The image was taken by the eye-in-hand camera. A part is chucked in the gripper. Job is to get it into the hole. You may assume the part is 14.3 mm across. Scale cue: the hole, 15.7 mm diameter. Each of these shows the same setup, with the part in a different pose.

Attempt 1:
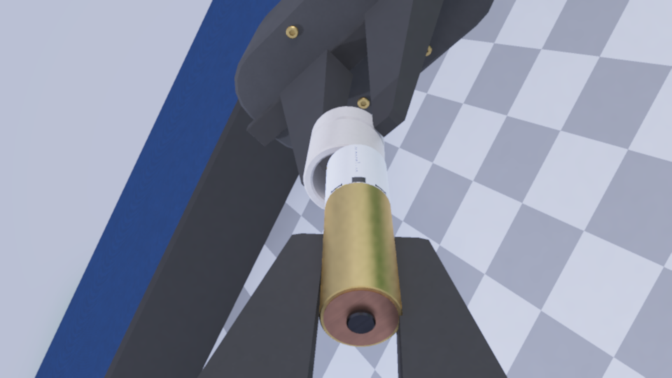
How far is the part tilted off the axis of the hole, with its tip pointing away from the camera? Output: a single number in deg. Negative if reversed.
-1
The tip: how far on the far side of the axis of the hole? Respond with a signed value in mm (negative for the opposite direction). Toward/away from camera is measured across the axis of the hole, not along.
-4.6
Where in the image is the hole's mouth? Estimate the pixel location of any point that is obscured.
[344, 181]
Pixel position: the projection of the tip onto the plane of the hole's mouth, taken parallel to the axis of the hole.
[356, 165]
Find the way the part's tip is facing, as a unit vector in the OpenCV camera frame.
[0.01, -0.53, 0.84]
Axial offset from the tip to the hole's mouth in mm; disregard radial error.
2.0 mm

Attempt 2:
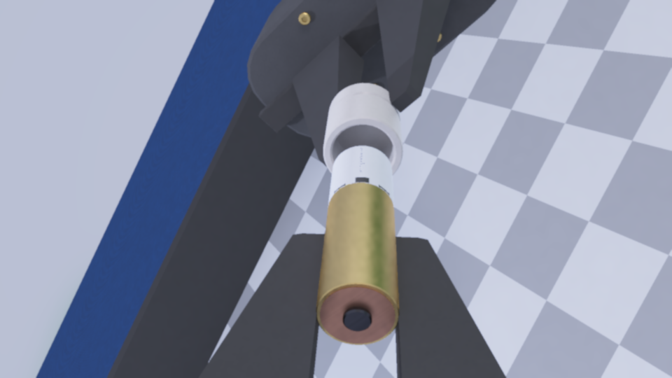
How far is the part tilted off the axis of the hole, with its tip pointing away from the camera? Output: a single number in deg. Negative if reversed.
0
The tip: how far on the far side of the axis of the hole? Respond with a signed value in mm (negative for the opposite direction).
0.0
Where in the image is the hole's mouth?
[362, 153]
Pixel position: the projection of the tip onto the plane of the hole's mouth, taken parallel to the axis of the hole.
[362, 153]
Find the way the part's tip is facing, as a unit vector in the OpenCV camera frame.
[0.05, -0.52, 0.85]
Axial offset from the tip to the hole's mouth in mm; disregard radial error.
9.2 mm

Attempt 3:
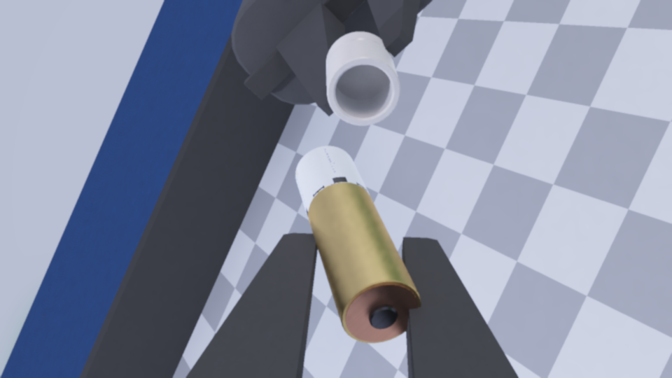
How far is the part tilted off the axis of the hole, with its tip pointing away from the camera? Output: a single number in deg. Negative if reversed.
-1
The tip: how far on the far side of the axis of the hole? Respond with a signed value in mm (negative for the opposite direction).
7.0
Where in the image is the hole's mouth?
[363, 92]
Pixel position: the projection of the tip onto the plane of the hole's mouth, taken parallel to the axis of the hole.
[323, 120]
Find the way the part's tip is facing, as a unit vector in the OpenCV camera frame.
[-0.21, -0.51, 0.83]
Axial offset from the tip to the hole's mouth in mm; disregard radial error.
29.2 mm

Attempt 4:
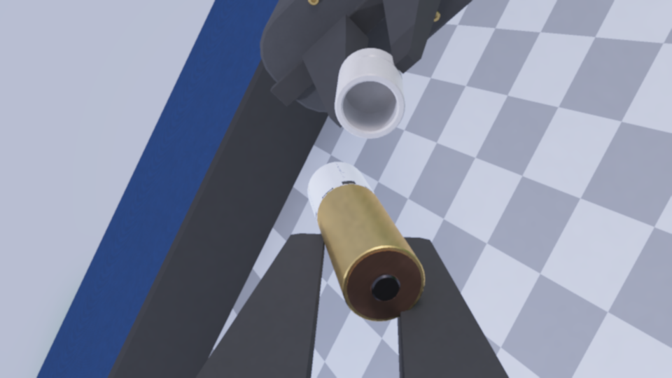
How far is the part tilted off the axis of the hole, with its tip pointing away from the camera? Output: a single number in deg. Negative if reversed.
13
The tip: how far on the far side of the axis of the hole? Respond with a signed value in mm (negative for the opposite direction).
6.7
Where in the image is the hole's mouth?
[369, 107]
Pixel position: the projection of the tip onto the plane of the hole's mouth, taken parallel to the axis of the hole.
[342, 127]
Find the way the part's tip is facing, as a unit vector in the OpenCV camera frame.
[-0.16, -0.32, 0.93]
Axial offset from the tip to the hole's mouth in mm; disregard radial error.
35.2 mm

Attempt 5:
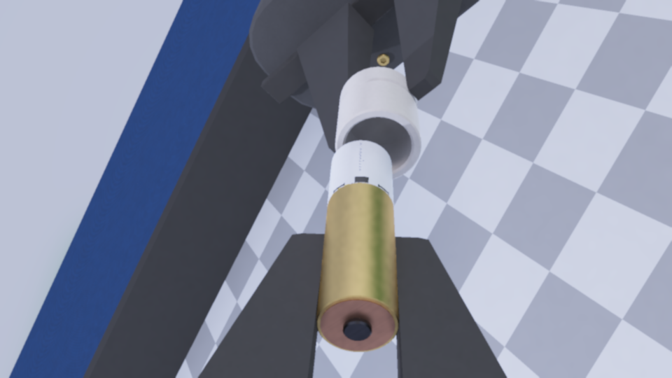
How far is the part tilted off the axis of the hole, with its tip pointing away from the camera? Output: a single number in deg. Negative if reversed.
0
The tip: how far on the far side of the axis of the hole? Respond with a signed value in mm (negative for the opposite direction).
4.5
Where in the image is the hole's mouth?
[378, 147]
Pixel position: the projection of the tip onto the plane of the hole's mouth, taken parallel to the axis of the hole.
[361, 163]
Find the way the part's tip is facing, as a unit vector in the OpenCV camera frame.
[0.05, -0.58, 0.81]
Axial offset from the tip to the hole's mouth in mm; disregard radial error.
0.9 mm

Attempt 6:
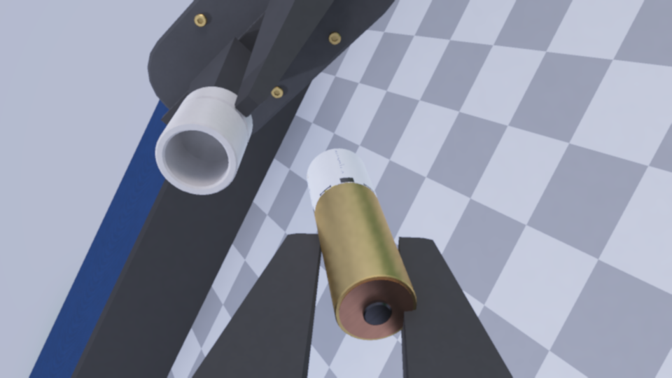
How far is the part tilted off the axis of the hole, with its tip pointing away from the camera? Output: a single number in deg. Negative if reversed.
5
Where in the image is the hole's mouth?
[196, 160]
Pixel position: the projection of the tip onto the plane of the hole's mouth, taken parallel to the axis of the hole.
[336, 171]
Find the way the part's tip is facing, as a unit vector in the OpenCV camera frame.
[-0.14, -0.48, 0.87]
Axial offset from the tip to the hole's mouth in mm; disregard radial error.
1.8 mm

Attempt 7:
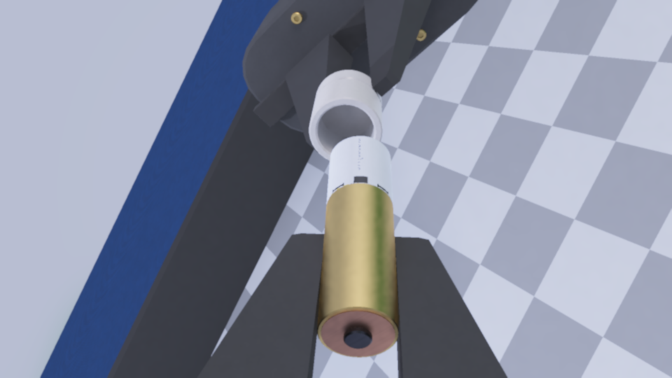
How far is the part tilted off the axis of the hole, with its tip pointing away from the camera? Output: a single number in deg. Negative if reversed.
-10
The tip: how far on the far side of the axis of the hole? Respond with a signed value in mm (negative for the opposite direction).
-4.4
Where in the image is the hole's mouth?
[345, 132]
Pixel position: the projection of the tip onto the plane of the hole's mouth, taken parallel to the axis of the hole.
[362, 118]
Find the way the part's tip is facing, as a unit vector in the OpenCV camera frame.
[0.04, -0.64, 0.77]
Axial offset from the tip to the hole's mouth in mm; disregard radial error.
24.7 mm

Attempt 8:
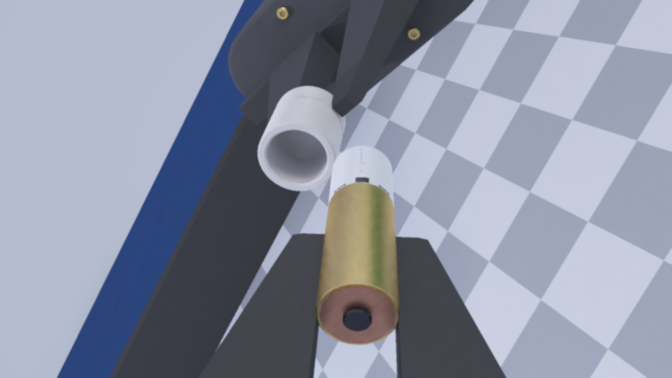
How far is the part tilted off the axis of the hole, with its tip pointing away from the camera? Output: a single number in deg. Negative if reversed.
3
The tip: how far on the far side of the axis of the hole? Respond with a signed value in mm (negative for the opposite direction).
-5.5
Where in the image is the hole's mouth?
[296, 158]
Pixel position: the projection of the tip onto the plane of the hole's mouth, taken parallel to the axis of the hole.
[364, 156]
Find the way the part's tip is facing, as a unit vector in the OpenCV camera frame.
[0.05, -0.52, 0.85]
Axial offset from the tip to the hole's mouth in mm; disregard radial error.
7.2 mm
